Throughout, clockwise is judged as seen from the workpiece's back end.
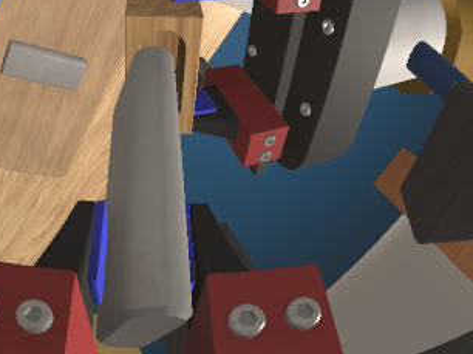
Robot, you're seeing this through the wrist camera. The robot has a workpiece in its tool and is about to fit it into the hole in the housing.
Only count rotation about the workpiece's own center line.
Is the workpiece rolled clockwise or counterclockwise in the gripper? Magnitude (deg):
16 degrees clockwise
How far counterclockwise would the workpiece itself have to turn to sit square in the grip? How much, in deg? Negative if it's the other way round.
16
